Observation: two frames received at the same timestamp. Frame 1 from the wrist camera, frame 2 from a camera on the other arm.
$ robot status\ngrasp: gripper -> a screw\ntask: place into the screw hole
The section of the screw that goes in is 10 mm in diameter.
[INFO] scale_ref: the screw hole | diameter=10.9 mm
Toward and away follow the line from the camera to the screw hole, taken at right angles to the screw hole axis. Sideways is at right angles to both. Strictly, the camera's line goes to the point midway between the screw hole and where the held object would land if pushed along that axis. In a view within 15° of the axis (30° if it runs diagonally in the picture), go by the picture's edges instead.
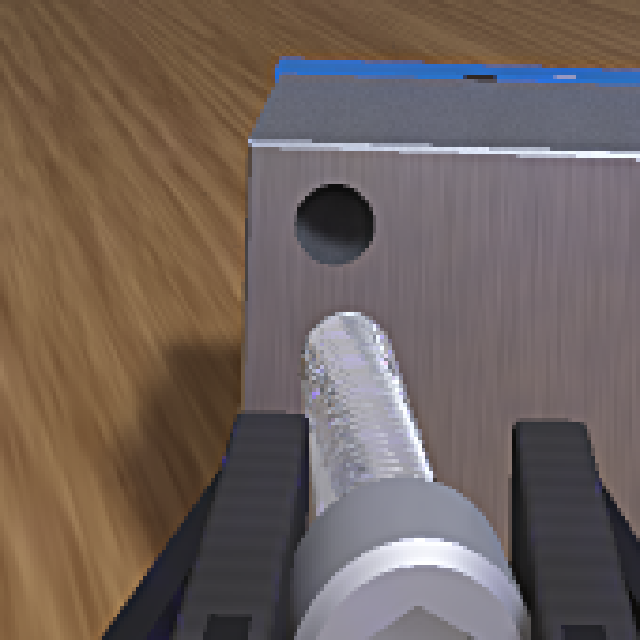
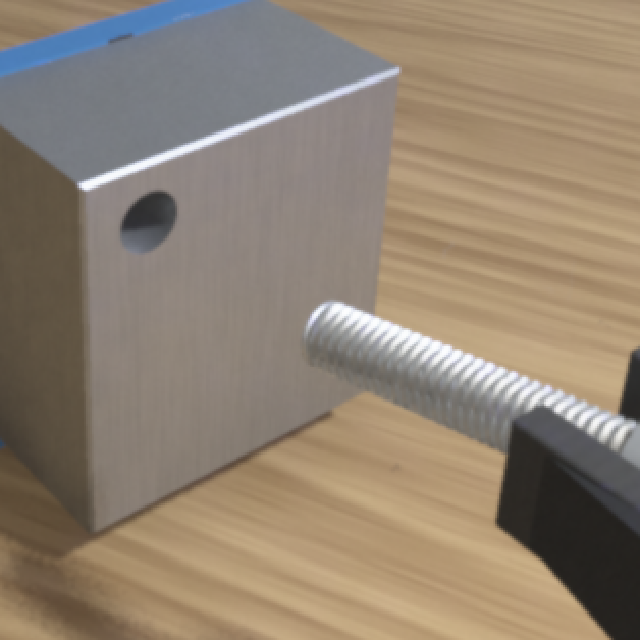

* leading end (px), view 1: (345, 359)
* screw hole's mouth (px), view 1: (334, 224)
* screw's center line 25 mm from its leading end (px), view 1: (366, 457)
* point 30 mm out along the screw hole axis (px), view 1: (314, 324)
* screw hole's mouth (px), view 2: (149, 222)
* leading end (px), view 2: (322, 333)
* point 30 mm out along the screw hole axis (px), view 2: (275, 317)
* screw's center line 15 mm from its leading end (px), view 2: (410, 371)
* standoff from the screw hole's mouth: 35.6 mm
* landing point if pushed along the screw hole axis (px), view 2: (168, 220)
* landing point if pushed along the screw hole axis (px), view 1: (362, 232)
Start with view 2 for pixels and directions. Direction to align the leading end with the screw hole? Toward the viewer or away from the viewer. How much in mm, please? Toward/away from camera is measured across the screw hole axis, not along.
3.3 mm toward
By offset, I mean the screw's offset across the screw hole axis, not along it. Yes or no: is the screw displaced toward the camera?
No
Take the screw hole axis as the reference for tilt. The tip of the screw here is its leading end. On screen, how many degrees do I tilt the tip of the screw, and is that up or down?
11°, up
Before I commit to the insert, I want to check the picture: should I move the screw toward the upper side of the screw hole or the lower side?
Move it toward the lower side in the picture.
